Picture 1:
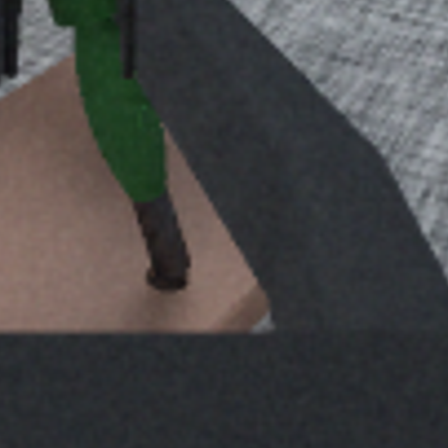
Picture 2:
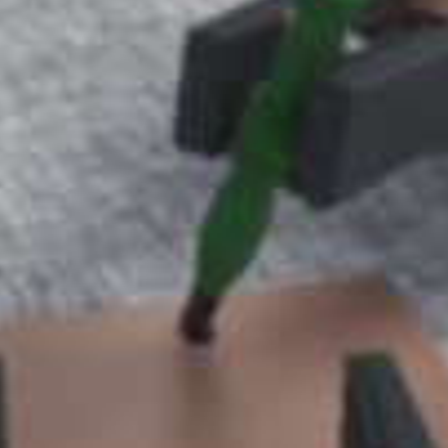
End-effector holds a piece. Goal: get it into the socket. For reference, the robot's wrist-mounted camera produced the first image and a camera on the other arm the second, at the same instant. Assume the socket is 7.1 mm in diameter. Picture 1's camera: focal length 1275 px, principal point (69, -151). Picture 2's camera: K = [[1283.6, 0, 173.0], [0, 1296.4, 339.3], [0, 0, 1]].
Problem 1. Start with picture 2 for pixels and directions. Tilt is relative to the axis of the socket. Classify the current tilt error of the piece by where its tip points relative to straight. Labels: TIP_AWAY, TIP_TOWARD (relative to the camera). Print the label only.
TIP_AWAY
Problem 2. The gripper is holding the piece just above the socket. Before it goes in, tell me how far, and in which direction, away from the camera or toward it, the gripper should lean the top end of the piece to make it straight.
15 degrees, away from the camera
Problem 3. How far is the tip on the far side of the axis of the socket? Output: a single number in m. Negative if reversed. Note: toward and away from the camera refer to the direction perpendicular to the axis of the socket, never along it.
-0.0002
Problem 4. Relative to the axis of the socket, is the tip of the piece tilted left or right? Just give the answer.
Left
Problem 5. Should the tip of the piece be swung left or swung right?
It should be swung right.
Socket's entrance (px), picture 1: (167, 277)
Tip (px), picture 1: (173, 267)
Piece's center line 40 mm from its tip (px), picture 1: (101, 47)
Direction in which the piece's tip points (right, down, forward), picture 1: [0.29, 0.93, 0.24]
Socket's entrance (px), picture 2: (198, 333)
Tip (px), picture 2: (192, 328)
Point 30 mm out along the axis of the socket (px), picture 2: (208, 198)
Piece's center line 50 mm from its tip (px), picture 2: (268, 144)
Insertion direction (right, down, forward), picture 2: [-0.05, 0.78, 0.62]
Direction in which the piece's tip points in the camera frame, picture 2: [-0.23, 0.58, 0.78]
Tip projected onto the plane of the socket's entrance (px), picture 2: (191, 333)
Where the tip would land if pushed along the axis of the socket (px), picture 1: (173, 273)
